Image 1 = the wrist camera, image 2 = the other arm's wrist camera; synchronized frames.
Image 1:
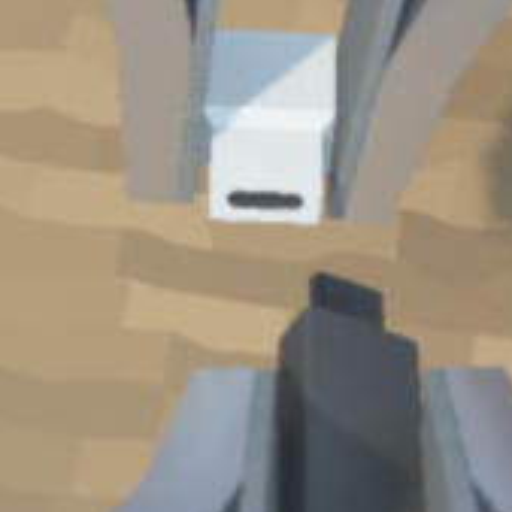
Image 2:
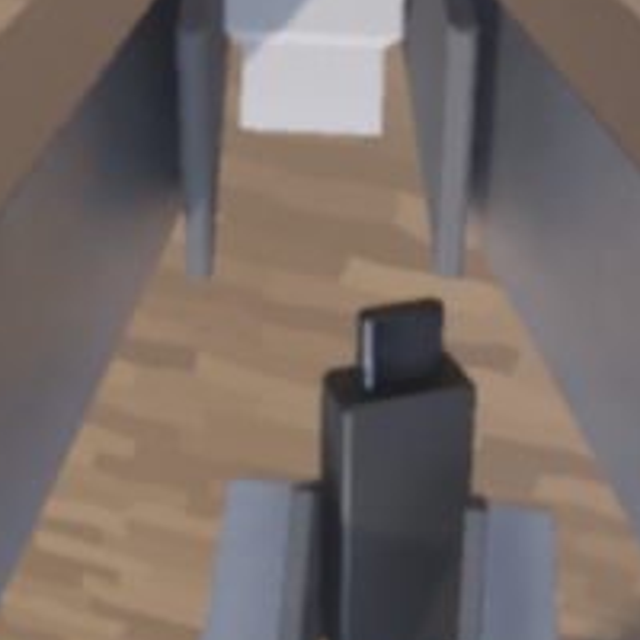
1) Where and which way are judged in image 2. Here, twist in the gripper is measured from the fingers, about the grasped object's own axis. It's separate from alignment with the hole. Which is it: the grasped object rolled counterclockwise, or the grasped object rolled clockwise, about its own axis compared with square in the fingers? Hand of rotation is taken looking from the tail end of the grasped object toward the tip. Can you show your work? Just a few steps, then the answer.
Across its tip, its midline runs from (358, 314) to (443, 299)
Square in the fingers, that would run from (355, 302) to (447, 311)
So it's rolled about 28° clockwise
So: clockwise
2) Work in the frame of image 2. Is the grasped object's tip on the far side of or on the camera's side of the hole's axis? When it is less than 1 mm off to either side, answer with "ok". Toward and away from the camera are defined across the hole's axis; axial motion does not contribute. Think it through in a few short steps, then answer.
Image 2: tip at (401, 307), hole at (313, 117)
Image 1: tip at (346, 286), hole at (265, 200)
Let g be the gap along the axis, d the offset away from image 2's camera, and s the offset to the right in image 2
s ≈ 8.2 mm
In image 2 it looks 16.6 mm out along the axis: 0.92 g - 0.38 d + 0.01 s = 16.6
In image 1 it looks 8.4 mm out along the axis: 0.71 g + 0.7 d + 0.04 s = 8.4
Solving: g = 16.0 mm, d = -4.7 mm
So: camera's side
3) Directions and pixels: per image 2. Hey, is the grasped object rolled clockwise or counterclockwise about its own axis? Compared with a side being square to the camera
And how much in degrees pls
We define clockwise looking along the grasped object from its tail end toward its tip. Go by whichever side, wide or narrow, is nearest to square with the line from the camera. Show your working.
Across its tip, its midline runs from (358, 314) to (443, 299)
Square to the camera, that would run from (355, 304) to (447, 309)
So it's rolled about 24° clockwise
So: clockwise, 24 degrees
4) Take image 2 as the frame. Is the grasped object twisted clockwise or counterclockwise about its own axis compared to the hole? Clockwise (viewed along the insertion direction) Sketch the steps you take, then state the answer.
Across its tip, its midline runs from (358, 314) to (443, 299)
Matched to the hole, that would run from (355, 304) to (447, 309)
So it's rolled about 24° clockwise
So: clockwise
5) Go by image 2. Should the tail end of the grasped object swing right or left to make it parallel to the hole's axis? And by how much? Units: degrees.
0 degrees
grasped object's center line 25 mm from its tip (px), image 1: (351, 491)
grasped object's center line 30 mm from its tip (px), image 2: (391, 590)
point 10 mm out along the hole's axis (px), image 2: (311, 219)
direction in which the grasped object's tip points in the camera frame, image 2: [0.01, -0.96, -0.28]
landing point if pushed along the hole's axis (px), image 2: (407, 141)
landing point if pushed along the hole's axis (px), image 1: (344, 175)
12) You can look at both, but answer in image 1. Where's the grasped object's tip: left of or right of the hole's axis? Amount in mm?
right, 8.6 mm
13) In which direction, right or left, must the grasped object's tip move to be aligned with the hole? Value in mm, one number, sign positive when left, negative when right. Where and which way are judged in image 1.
8.6
